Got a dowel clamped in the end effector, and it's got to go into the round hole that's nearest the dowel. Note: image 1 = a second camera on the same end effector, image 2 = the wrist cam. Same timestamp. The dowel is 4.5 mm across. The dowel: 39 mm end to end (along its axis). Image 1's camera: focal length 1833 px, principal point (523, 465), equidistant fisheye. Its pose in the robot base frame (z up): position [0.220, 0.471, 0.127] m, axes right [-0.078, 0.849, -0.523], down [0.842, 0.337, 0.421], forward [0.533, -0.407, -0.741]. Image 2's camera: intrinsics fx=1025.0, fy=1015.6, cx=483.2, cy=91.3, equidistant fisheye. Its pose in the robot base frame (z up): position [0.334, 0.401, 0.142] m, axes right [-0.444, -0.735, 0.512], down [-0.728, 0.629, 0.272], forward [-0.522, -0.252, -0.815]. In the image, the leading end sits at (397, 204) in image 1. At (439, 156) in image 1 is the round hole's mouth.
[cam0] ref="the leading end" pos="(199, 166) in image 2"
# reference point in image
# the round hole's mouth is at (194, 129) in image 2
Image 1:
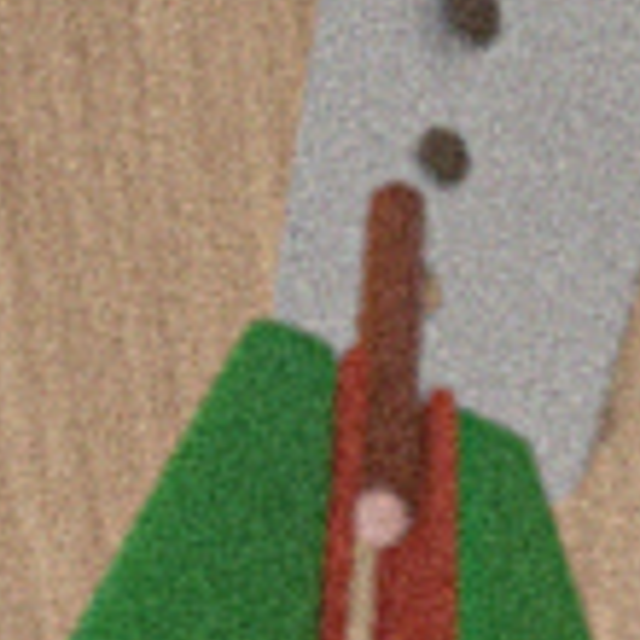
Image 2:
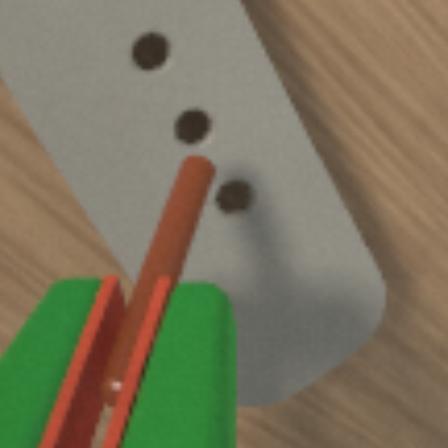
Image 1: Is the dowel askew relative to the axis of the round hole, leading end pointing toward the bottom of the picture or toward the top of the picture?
Up
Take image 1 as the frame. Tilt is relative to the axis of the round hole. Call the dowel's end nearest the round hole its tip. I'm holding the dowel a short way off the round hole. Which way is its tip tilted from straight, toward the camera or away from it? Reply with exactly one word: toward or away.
away
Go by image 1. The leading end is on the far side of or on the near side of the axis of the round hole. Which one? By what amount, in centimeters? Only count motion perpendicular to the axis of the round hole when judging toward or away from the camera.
Near side, 0.22 cm
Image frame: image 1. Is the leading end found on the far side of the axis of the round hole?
No
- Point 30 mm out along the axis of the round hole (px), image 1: (190, 290)
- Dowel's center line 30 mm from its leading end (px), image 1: (383, 430)
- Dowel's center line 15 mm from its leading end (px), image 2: (171, 243)
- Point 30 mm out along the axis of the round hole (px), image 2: (267, 211)
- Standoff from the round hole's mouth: 0.98 cm
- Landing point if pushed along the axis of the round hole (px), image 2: (179, 142)
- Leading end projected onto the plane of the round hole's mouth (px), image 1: (469, 165)
